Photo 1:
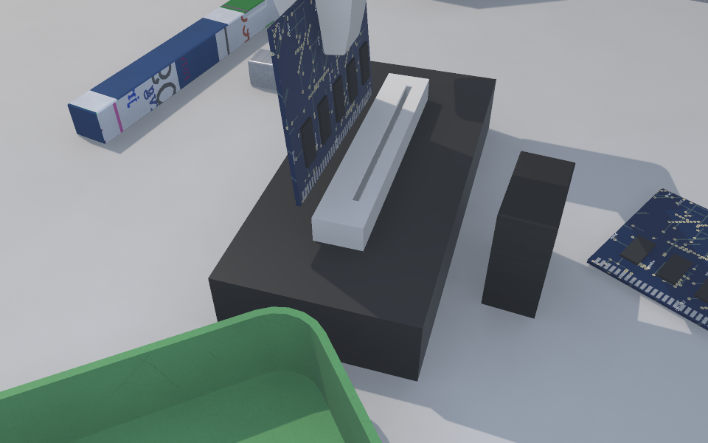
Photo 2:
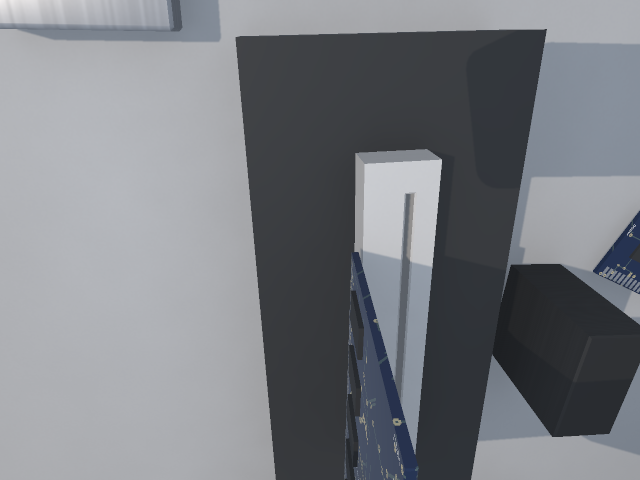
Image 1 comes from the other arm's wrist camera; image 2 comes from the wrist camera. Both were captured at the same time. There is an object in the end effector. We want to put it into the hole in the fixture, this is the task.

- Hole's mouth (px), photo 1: (385, 136)
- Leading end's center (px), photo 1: (338, 143)
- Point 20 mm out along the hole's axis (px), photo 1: (386, 88)
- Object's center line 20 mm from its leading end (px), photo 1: (333, 93)
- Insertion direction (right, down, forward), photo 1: [0.00, 0.74, 0.67]
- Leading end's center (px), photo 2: (350, 382)
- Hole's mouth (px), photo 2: (401, 332)
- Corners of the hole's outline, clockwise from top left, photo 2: (406, 200), (414, 199), (398, 435), (392, 435)
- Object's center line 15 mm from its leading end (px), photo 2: (356, 425)
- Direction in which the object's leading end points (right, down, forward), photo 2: [-0.04, -0.39, 0.92]
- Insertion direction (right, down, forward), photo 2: [-0.12, -0.41, 0.90]
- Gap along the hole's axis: 2.3 mm
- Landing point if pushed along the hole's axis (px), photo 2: (348, 376)
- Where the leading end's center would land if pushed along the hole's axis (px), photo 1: (338, 149)
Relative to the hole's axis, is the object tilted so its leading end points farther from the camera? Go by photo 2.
Yes
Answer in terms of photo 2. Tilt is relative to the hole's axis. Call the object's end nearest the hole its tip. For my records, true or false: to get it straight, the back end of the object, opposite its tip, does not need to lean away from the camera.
False
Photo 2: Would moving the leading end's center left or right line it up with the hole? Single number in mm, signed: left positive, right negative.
-17.0
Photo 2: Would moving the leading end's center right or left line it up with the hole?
Right
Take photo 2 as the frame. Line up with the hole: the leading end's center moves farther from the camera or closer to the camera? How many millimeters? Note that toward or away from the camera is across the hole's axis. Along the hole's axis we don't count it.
7.7 mm closer
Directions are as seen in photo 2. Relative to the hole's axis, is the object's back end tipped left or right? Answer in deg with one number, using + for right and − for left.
-4
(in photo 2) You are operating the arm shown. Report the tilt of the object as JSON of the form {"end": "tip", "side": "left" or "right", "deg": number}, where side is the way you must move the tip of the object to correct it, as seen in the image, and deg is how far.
{"end": "tip", "side": "left", "deg": 4}
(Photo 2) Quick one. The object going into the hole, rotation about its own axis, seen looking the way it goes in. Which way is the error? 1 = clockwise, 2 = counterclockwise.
1
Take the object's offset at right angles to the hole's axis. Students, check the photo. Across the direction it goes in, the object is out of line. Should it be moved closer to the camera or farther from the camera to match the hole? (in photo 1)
Farther
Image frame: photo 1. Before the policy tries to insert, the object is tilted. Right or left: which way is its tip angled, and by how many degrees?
Right, 4 degrees
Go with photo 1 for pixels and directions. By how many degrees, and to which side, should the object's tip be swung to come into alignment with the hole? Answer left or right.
4 degrees, left
